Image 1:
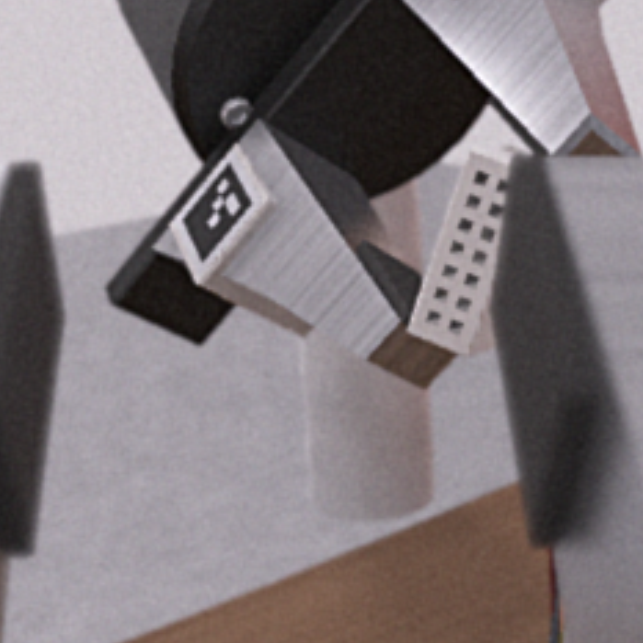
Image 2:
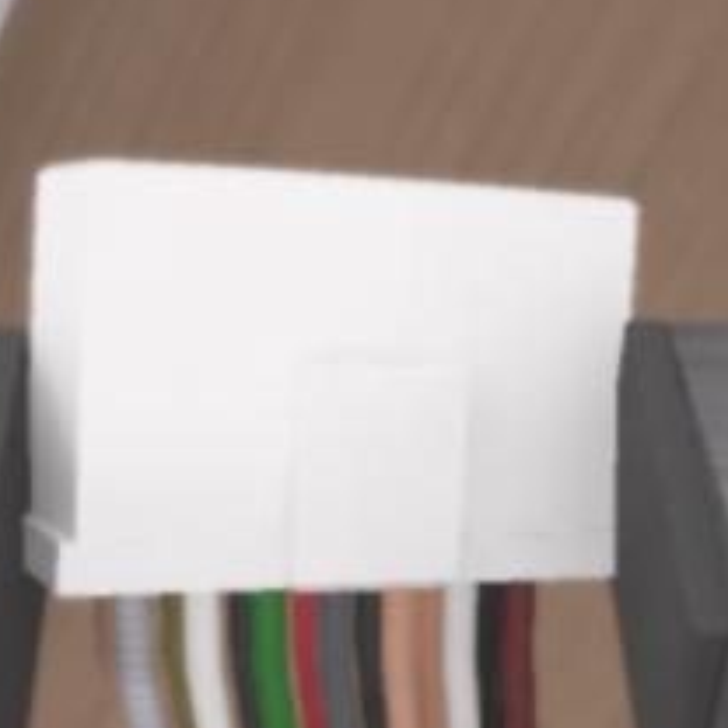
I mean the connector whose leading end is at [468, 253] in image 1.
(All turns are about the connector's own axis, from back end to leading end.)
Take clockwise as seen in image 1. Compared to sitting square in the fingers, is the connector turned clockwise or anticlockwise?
anticlockwise

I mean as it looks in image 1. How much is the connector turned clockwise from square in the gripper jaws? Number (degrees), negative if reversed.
-23
